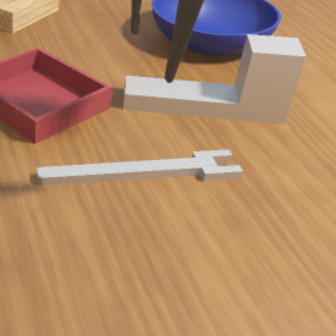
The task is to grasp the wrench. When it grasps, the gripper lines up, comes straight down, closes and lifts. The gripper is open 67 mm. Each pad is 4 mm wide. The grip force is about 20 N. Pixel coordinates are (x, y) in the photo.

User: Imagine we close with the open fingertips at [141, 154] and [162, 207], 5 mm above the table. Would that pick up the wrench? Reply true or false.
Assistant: true
